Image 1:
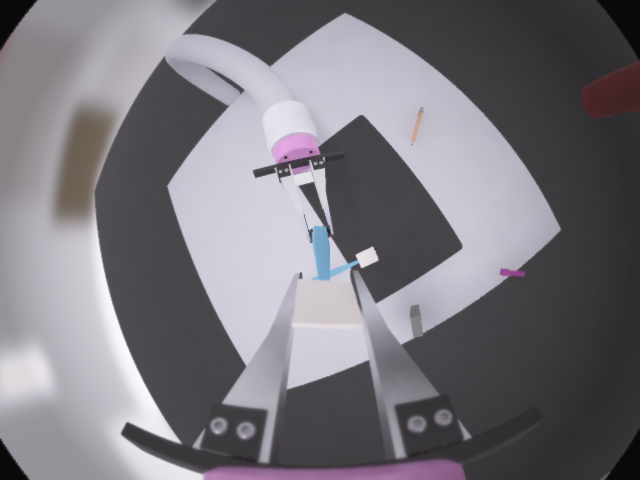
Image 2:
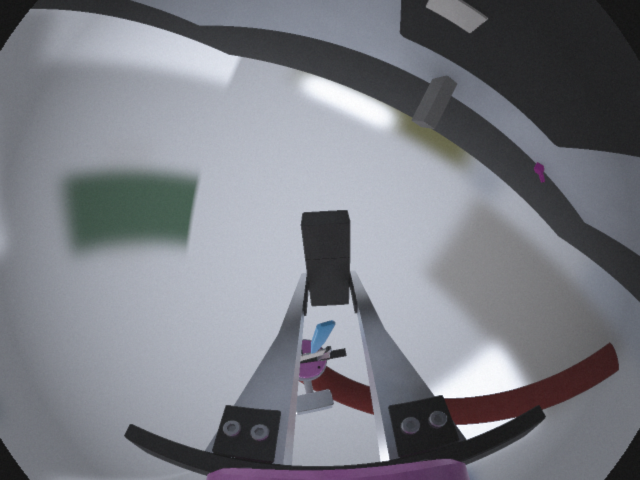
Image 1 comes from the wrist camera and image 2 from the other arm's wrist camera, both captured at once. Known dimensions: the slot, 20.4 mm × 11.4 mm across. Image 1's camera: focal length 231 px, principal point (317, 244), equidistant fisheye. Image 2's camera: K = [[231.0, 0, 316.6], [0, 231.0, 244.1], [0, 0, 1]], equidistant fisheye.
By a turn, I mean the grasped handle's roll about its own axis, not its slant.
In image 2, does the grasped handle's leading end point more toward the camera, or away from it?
Toward
